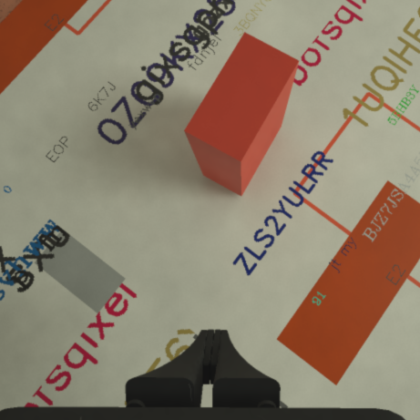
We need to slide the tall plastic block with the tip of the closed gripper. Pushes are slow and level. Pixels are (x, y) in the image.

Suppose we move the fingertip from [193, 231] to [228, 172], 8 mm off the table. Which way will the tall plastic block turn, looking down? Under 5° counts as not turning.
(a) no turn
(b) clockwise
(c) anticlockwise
a
